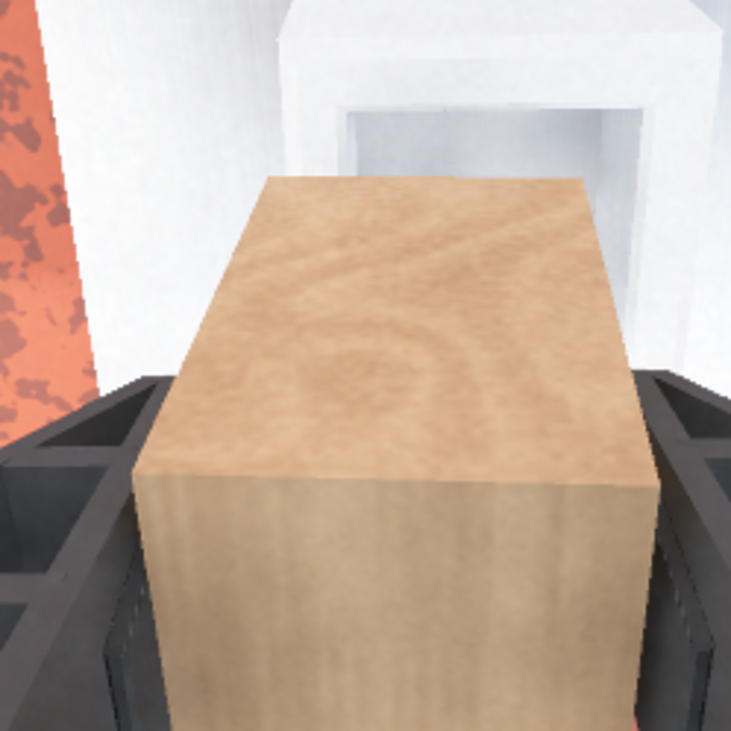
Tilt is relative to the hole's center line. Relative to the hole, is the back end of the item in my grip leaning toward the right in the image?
No

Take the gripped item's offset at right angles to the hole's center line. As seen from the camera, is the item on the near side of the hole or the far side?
far

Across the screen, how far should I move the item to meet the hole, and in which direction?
7.9 mm to the right

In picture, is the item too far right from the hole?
No

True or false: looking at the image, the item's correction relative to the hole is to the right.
True
